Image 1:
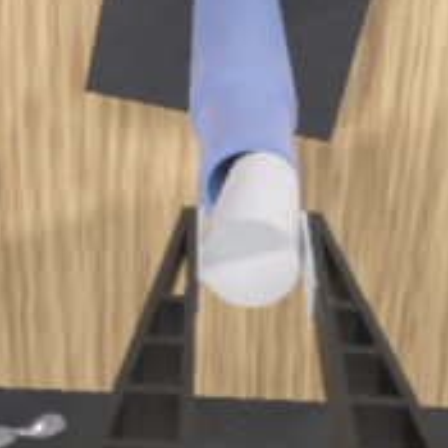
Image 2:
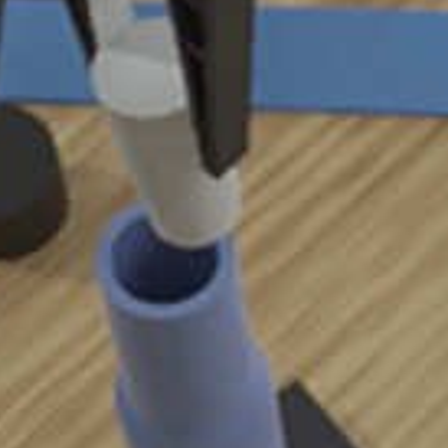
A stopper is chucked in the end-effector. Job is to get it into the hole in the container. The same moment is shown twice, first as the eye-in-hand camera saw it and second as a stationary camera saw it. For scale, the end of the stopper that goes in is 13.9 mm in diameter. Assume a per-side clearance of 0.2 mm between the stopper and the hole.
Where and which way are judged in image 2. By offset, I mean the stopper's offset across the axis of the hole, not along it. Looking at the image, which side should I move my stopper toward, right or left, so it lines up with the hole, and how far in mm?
Left, 5.0 mm

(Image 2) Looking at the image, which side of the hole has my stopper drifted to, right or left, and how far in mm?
Right, 5.0 mm

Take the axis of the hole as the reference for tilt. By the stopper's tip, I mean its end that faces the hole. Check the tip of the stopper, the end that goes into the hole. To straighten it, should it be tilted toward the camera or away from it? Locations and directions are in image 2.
Away from it

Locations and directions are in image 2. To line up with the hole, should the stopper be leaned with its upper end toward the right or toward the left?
Its upper end should be leaned toward the right.

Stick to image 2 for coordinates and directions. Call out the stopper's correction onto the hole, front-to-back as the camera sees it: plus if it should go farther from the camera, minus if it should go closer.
-1.1 mm

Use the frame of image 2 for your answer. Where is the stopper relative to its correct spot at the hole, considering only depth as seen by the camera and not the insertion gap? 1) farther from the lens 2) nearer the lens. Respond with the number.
1
